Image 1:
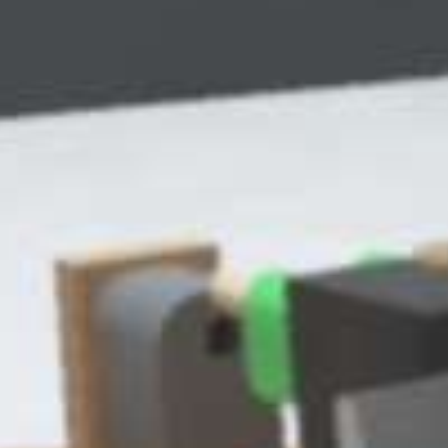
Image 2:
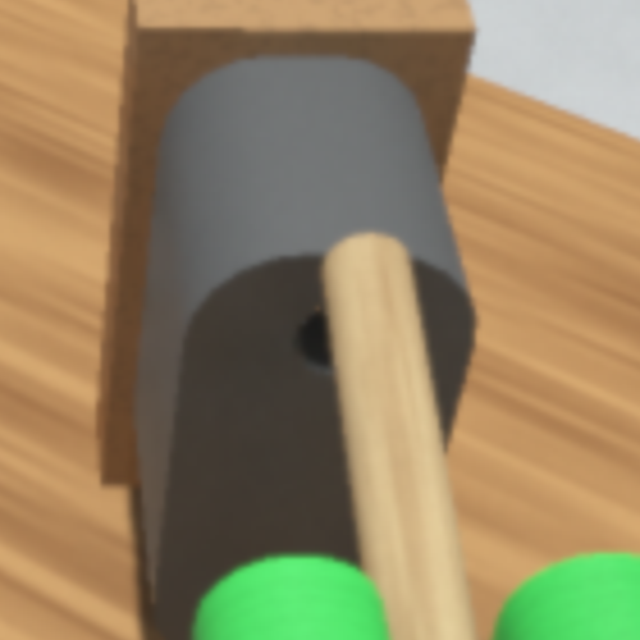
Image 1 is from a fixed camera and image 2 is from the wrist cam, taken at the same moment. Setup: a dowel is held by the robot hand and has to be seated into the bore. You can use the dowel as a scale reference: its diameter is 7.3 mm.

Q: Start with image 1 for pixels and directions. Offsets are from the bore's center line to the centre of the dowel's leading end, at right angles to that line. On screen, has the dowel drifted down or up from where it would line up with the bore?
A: Up

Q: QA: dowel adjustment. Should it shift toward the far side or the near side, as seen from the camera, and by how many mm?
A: Far side, 3.6 mm
